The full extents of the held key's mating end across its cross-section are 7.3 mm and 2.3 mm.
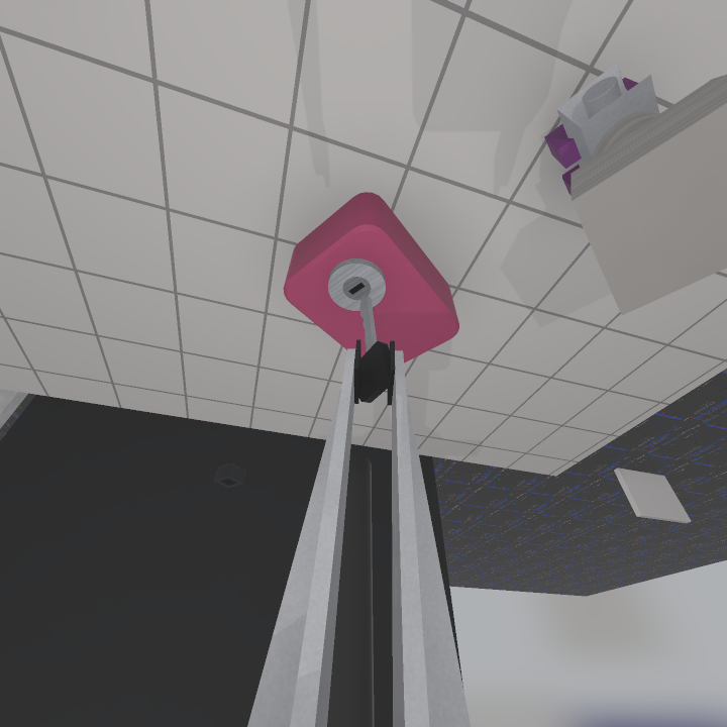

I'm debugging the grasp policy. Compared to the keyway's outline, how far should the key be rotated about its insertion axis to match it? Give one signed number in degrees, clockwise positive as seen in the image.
22°
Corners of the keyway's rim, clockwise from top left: (348, 290), (361, 282), (365, 286), (352, 294)
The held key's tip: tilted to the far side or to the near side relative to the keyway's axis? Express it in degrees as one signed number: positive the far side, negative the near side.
-9
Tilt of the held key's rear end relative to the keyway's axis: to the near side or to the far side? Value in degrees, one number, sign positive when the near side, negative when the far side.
-9
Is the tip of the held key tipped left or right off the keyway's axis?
Left
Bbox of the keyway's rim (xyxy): [348, 282, 365, 294]
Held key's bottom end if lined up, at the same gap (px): (356, 289)
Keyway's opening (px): (356, 288)
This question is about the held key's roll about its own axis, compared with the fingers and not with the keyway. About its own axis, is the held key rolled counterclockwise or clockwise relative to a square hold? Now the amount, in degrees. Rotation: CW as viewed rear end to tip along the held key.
30° clockwise
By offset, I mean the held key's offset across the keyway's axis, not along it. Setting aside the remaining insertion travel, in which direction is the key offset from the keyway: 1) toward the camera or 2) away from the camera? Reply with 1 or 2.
2
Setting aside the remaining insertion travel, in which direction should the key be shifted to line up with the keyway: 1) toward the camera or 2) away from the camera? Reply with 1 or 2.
1
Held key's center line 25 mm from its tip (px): (369, 338)
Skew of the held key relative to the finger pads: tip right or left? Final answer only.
Left
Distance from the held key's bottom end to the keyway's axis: 5.8 mm
